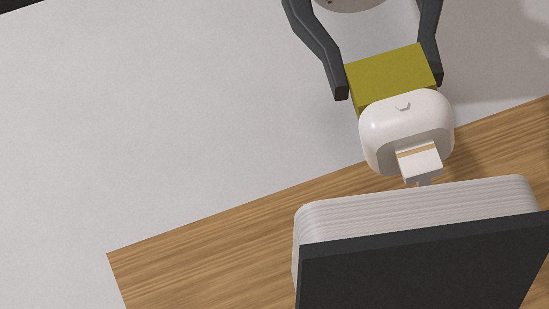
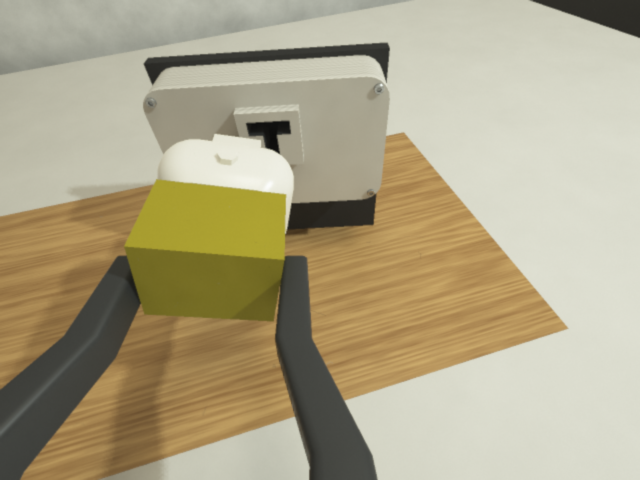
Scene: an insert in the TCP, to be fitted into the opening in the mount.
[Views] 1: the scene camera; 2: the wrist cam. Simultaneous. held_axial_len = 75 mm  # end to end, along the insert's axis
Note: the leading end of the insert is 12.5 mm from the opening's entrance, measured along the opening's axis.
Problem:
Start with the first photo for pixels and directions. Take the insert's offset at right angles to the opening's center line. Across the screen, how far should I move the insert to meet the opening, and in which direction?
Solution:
14 mm to the left

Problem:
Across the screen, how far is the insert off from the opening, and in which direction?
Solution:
14 mm to the right

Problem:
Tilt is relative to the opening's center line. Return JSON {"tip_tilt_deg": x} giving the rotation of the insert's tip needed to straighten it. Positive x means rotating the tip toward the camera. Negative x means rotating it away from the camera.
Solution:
{"tip_tilt_deg": 3.4}

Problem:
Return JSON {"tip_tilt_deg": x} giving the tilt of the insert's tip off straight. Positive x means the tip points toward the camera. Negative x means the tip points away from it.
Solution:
{"tip_tilt_deg": -3.4}

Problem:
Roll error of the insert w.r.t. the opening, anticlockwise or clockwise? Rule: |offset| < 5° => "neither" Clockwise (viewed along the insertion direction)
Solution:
Clockwise

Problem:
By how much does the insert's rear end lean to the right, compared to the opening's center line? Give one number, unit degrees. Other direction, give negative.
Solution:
-0.7
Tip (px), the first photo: (425, 182)
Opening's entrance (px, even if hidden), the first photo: (404, 208)
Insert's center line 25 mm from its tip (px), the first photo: (410, 143)
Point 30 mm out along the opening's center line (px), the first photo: (388, 160)
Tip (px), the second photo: (238, 155)
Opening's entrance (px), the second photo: (271, 140)
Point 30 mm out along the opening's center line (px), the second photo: (265, 180)
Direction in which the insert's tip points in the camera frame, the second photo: [-0.05, -0.70, 0.71]
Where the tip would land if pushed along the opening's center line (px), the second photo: (241, 140)
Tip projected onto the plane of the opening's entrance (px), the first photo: (432, 203)
